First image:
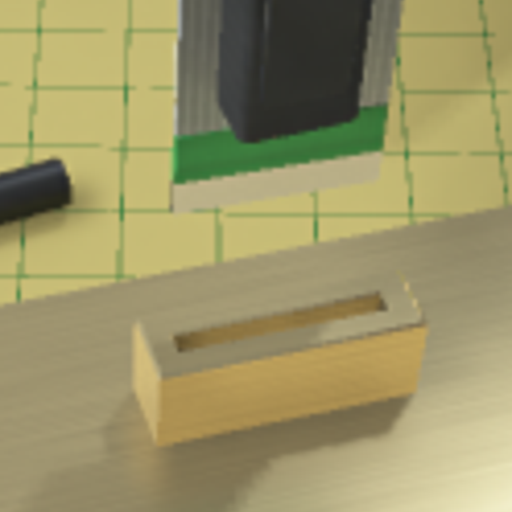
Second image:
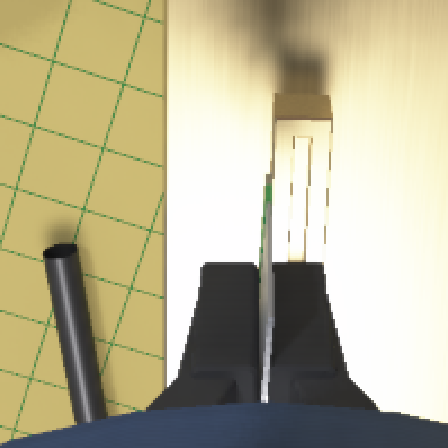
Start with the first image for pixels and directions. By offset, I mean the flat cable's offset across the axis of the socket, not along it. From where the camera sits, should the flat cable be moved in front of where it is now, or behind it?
in front
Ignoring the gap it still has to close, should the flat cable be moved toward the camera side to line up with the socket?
Yes
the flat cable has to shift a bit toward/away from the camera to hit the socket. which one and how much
toward, 5.4 mm
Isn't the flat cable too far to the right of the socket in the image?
No
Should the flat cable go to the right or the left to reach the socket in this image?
The right
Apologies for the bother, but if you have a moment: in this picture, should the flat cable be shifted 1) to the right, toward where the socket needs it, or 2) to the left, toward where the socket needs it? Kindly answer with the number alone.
1
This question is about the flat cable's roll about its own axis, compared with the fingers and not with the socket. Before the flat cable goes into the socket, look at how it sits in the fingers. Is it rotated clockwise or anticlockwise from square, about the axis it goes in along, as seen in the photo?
It's rotated clockwise from square.
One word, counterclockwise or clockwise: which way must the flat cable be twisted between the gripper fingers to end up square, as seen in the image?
counterclockwise
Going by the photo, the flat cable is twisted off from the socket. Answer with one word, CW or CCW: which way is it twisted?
CW
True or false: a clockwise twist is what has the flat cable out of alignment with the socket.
True
